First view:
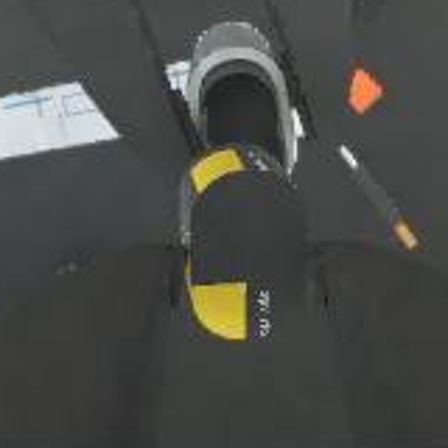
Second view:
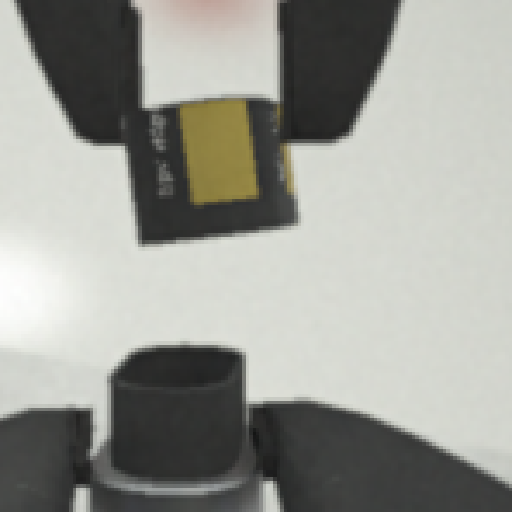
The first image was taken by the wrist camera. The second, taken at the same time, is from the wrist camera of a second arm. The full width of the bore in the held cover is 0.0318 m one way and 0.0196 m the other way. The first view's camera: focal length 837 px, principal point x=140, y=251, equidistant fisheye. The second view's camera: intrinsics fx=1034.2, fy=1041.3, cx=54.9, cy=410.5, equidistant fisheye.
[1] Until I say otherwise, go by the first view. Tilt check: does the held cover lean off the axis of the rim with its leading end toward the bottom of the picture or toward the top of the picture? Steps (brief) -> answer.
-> Leading end at x=233, y=221
10 mm back along its center line: x=241, y=239
If it were straight, that would be at x=234, y=237
The difference has a component of 2.2 px toward the bottom of the picture
At about 4.82 px/mm, that's 2.2 / 4.82 = 0.5 mm
Its back end leans asin(0.5 / 10) = 3° that way, so its leading end points toward the top of the picture
So: Up
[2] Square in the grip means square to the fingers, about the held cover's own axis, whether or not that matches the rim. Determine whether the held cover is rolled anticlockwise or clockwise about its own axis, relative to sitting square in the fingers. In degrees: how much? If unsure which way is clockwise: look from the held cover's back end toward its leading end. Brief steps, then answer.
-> Across its leading end, its midline runs from x=180, y=225 to x=285, y=218
Square in the fingers, that would run from x=180, y=225 to x=285, y=218
So it's rolled about 0°
So: 0°
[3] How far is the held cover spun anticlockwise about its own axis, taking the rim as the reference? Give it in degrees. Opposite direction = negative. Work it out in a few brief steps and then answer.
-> Across its leading end, its midline runs from x=180, y=225 to x=285, y=218
Matched to the rim, that would run from x=181, y=231 to x=284, y=212
So it's rolled about 8° clockwise
So: -8
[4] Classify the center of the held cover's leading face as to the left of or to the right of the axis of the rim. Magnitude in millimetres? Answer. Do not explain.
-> Left, 2.0 mm
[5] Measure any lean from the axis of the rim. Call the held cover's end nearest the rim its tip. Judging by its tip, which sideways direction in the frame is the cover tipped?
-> Left
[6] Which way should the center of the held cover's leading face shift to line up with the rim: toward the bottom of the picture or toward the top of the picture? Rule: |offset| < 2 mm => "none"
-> Up
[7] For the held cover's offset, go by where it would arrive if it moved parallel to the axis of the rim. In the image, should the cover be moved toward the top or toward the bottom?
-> Top
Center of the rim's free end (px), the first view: x=243, y=132
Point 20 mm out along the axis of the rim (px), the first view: x=246, y=152
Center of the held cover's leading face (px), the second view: x=222, y=235
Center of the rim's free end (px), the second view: x=179, y=365
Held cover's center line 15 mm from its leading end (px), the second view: x=209, y=138
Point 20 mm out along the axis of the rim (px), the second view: x=178, y=226
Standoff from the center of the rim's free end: 17.2 mm
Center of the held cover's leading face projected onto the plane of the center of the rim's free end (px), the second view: x=223, y=344
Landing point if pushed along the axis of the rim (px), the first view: x=232, y=199
